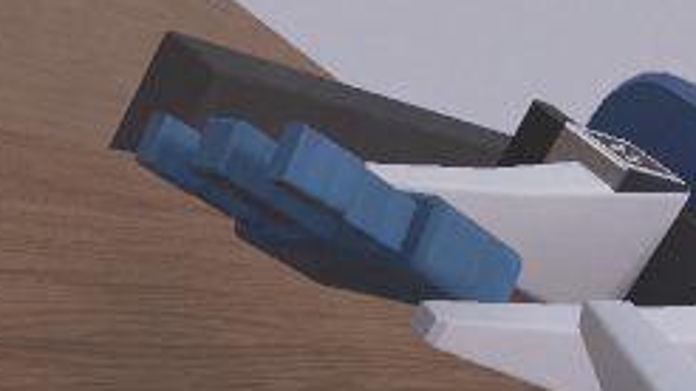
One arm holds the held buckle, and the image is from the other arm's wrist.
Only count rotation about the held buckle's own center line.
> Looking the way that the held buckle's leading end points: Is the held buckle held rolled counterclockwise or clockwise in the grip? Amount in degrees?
26 degrees clockwise
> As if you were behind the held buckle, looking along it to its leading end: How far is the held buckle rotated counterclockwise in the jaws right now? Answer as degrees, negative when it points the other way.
-26
